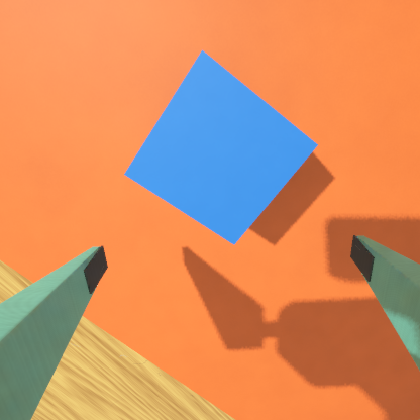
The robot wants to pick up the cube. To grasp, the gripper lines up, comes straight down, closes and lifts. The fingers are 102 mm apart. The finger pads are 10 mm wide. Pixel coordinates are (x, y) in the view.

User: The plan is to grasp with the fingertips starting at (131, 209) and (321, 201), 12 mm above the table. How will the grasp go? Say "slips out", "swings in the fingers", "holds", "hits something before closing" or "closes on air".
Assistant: slips out
